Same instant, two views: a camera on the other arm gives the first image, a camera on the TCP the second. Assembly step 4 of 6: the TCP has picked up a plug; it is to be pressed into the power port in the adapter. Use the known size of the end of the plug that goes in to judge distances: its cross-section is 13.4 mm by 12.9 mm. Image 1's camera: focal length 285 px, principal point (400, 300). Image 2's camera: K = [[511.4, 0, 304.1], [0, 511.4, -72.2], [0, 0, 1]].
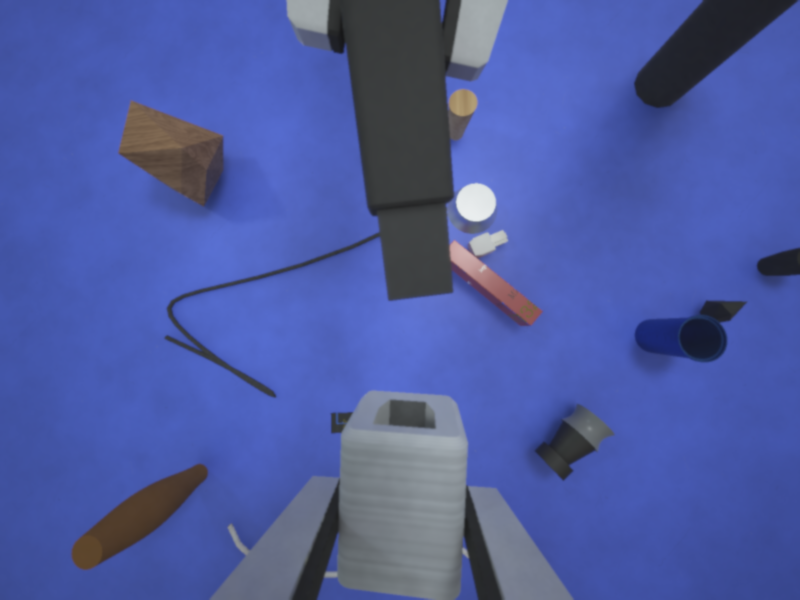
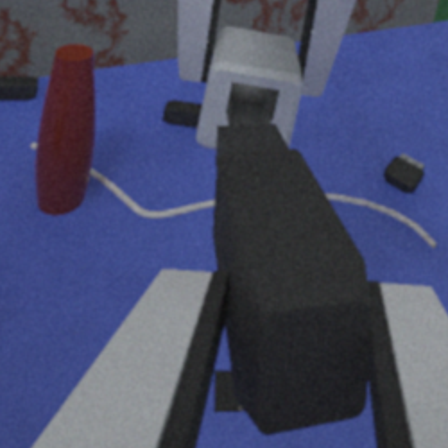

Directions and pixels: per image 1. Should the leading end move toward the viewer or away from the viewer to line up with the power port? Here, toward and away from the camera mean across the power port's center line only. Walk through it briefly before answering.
Image 1: leading end at (417, 291), power port at (406, 412)
Image 2: leading end at (244, 155), power port at (250, 109)
Let g be the gap along the axis, d the offset away from image 1's camera, and s the offset to the right in image 1
s ≈ 1.4 mm
In image 1 it looks 24.5 mm out along the axis: 0.91 g + 0.41 d = 24.5
In image 2 it looks 9.4 mm out along the axis: 0.45 g + 0.89 d - 0.12 s = 9.4
Solving: g = 28.6 mm, d = -3.7 mm
Answer: away

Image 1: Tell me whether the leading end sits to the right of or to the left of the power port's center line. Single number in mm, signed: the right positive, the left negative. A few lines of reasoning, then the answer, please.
Leading end at (417, 291), power port at (406, 412)
Gap along the axis ≈ 28.4 mm
Pushed straight in, it lands at (411, 419)
Its miss has a component of 6.0 px to the right
Scale that way ≈ 4.38 px/mm
Offset = 6.0 / 4.38 = 1.4 mm
Answer: 1.4

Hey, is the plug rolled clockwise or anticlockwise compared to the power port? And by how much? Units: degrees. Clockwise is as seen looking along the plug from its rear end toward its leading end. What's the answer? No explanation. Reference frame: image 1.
8 deg anticlockwise

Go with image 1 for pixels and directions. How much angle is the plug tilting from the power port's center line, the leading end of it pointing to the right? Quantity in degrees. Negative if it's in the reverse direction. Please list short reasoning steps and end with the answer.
Leading end at (417, 291)
50 mm back along its center line: (388, 25)
If it were straight, that would be at (426, 53)
The difference has a component of 36.7 px to the left
At about 5.08 px/mm, that's 36.7 / 5.08 = 7.2 mm
Its rear end leans asin(7.2 / 50) = 8° that way, so its leading end points to the right
Answer: 8

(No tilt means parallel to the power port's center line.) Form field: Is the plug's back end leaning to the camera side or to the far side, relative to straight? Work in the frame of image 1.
The back end leans 9° to the camera side.
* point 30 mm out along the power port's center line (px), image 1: (411, 284)
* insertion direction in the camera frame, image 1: [-0.04, 1.00, 0.05]
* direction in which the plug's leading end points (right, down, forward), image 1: [0.12, 0.97, 0.20]
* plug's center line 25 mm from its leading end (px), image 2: (265, 215)
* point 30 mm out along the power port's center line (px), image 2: (248, 175)
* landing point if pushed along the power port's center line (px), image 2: (248, 96)
